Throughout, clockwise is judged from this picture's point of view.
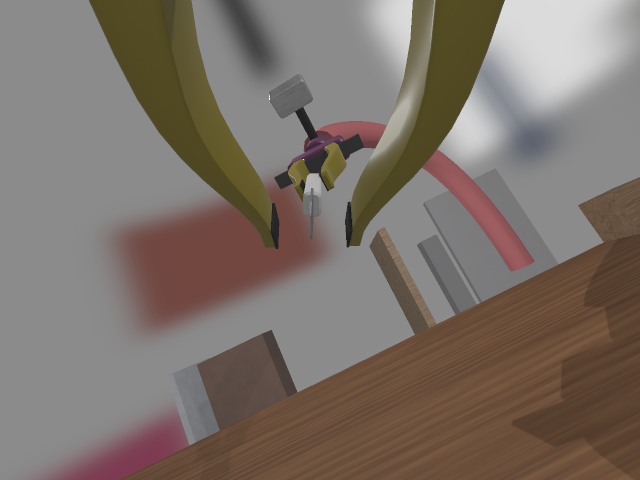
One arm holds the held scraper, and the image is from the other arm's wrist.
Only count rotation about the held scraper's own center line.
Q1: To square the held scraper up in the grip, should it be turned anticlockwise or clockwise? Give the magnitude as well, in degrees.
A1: Anticlockwise, 27°
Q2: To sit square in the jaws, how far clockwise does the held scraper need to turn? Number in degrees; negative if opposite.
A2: -27
